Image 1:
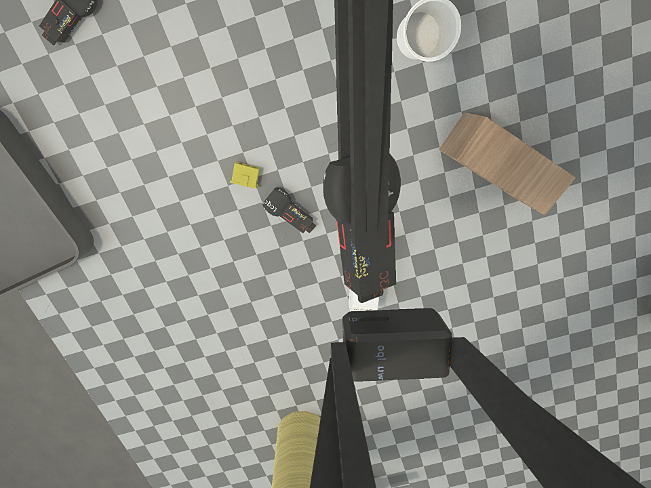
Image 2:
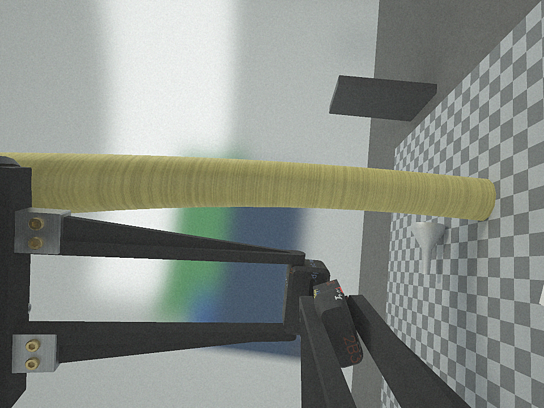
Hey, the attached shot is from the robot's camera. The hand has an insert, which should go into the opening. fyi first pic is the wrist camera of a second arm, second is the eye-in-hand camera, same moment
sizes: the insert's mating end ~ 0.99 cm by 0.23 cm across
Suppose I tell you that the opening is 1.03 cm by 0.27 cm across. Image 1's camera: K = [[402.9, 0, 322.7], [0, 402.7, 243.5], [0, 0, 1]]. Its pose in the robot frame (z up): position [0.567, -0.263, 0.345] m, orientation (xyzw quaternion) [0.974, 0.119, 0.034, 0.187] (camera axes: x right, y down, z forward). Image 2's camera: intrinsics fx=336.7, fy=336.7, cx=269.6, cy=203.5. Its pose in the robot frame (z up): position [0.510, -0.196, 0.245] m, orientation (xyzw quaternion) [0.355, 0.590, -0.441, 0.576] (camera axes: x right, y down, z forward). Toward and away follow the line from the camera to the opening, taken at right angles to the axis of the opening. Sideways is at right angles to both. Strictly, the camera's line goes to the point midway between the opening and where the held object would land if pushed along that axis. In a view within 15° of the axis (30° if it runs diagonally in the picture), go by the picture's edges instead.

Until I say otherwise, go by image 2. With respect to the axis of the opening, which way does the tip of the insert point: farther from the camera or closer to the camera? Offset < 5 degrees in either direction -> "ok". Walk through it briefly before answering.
If it were straight, the insert would be seen about 23° from end-on
It's seen about 15° from end-on
Its back end leans 23 - 15 = 8° closer to the camera, so its tip points farther from the camera
Final answer: Farther
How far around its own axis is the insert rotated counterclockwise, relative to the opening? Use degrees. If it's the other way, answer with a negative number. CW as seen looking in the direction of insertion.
24
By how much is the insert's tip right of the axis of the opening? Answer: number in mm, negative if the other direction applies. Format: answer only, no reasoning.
6.2
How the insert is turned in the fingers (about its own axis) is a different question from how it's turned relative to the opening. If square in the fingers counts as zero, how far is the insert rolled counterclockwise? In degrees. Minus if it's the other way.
17
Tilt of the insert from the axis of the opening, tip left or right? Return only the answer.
Right
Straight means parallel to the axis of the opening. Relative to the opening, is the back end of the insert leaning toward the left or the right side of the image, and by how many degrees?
Toward the left side, 4 degrees
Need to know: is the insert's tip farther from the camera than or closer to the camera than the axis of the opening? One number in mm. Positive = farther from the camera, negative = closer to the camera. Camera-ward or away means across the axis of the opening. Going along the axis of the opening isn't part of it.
3.7
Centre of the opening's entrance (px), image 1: (373, 319)
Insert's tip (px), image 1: (371, 297)
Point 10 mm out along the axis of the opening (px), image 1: (374, 291)
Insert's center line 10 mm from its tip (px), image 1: (369, 272)
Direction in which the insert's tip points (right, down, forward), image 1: [0.12, 0.90, 0.42]
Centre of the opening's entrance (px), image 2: (311, 289)
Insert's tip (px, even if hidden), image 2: (328, 294)
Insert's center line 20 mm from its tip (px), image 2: (332, 308)
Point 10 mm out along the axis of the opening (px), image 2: (315, 297)
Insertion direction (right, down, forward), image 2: [-0.02, -0.10, 0.99]
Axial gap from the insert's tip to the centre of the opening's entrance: 4.5 mm
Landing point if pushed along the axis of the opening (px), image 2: (327, 291)
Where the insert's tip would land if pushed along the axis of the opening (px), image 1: (370, 309)
